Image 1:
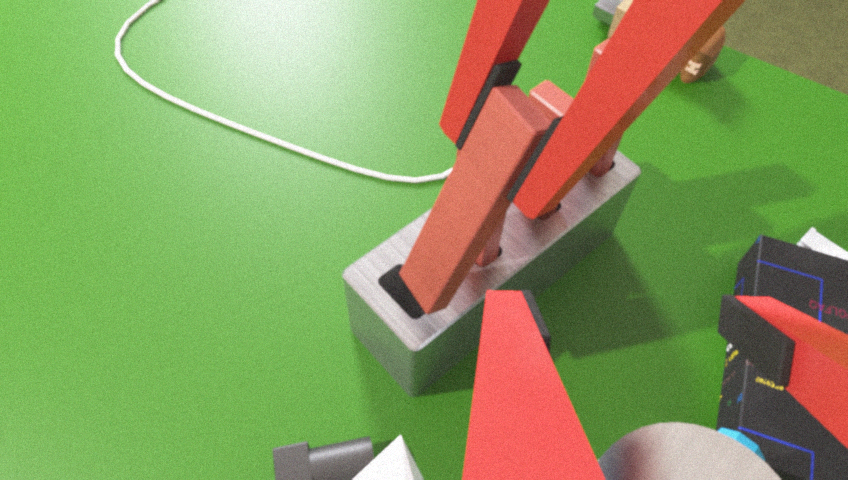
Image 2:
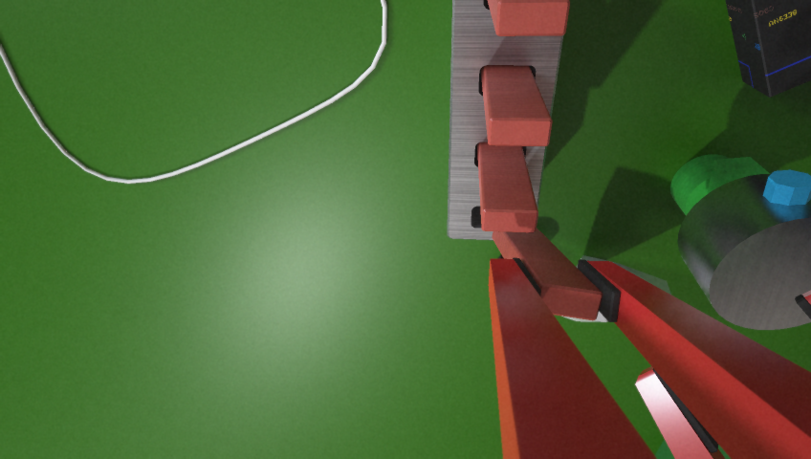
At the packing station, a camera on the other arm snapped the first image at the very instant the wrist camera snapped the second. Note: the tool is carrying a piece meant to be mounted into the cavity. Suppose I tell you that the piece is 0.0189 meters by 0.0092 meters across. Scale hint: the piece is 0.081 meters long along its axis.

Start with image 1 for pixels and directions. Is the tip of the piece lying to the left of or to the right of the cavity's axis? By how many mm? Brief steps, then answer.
Leading end at (422, 291), cavity at (407, 290)
Gap along the axis ≈ 11.3 mm
Pushed straight in, it lands at (421, 306)
Its miss has a component of 14.6 px to the right
Scale that way ≈ 2.79 px/mm
Offset = 14.6 / 2.79 = 5.2 mm
=> Right, 5.2 mm
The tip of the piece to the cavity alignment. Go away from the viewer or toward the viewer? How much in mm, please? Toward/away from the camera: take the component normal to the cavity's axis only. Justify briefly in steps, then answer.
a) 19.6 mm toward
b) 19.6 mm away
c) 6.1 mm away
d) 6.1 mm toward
Image 1: leading end at (422, 291), cavity at (407, 290)
Image 2: leading end at (513, 232), cavity at (494, 217)
Let g be the gap along the axis, d the offset away from image 1's camera, and s the offset to the right in image 1
s ≈ 5.2 mm
In image 1 it looks 0.0 mm out along the axis: 0.48 g + 0.88 d - 0.02 s = 0.0
In image 2 it looks 7.3 mm out along the axis: 0.54 g - 0.65 d - 0.53 s = 7.3
Solving: g = 11.3 mm, d = -6.1 mm
=> c
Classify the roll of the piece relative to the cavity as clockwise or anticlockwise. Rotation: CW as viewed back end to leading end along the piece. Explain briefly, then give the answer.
Across its leading end, its midline runs from (409, 271) to (436, 310)
Matched to the cavity, that would run from (406, 273) to (438, 309)
So it's rolled about 9° clockwise
=> Clockwise
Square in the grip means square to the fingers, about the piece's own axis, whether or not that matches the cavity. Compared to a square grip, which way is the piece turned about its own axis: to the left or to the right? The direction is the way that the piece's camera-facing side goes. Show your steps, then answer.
Across its leading end, its midline runs from (409, 271) to (436, 310)
Square in the fingers, that would run from (406, 272) to (438, 309)
So it's rolled about 8° to the left
=> Left
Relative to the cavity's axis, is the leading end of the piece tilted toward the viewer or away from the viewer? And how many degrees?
Toward, 10°
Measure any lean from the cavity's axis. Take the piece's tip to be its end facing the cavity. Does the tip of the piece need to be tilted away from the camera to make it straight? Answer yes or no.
yes
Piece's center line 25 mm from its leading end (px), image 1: (448, 244)
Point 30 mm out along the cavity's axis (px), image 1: (407, 246)
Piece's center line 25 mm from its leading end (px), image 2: (525, 247)
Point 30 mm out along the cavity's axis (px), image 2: (498, 255)
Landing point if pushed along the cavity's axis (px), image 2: (511, 218)
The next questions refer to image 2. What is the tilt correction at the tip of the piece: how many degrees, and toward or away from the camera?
19° toward the camera
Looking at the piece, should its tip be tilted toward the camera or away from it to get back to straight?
toward
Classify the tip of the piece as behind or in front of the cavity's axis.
Behind
